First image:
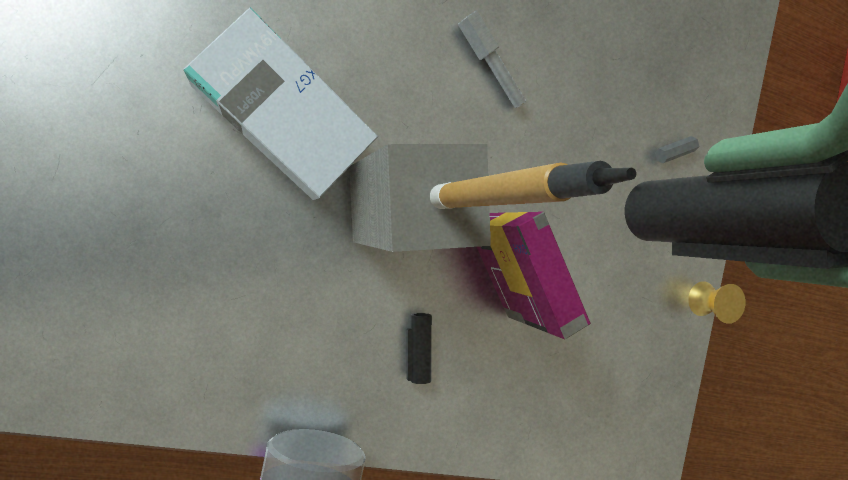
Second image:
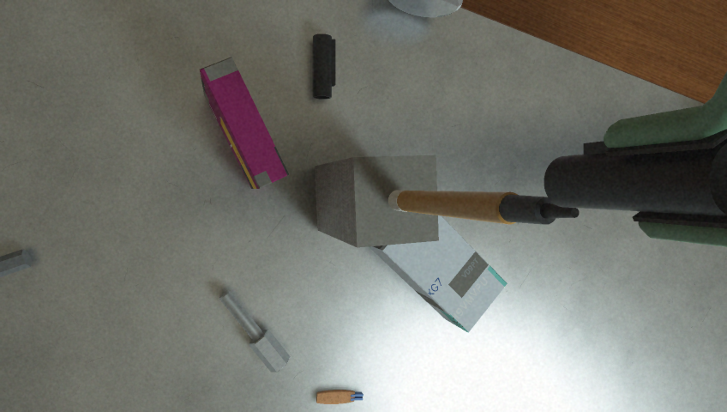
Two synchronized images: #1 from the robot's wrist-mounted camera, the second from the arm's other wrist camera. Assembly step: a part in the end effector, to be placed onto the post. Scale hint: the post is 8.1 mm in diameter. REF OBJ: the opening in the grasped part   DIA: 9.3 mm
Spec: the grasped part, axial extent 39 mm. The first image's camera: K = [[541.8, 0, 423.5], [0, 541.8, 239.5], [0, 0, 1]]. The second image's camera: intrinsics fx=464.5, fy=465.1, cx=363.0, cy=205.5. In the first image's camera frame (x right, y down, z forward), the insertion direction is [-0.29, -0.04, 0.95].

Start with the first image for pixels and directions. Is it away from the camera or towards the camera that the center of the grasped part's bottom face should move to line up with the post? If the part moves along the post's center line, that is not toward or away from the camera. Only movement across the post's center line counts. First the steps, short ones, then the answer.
The first image: leading end at (648, 211), post at (631, 173)
The second image: leading end at (564, 181), post at (575, 212)
Let g be the gap along the axis, d the offset away from the first image's camera, and s the offset downward in the first image
s ≈ 7.8 mm
In the first image it looks 2.7 mm out along the axis: 0.62 g + 0.78 d - 0.04 s = 2.7
In the second image it looks -2.8 mm out along the axis: 0.67 g - 0.74 d - 0.11 s = -2.8
Solving: g = 0.7 mm, d = 3.3 mm
Answer: towards
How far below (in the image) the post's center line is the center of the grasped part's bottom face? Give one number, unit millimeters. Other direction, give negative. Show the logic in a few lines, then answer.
Leading end at (648, 211), post at (631, 173)
Gap along the axis ≈ 0.7 mm
Pushed straight on, it lands at (646, 211)
Its miss has a component of 38.4 px down in the image
Scale that way ≈ 4.95 px/mm
Offset = 38.4 / 4.95 = 7.8 mm
Answer: +7.8
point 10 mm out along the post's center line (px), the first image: (667, 169)
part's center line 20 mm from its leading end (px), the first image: (731, 209)
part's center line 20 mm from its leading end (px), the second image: (636, 180)
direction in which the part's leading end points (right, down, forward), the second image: [-0.29, -0.04, 0.95]
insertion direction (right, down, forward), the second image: [-0.29, -0.04, 0.95]
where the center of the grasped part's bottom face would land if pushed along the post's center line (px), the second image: (562, 181)
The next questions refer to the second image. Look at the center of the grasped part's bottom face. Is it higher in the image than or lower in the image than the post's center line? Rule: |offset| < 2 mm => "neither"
higher
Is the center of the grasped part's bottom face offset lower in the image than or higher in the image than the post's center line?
higher
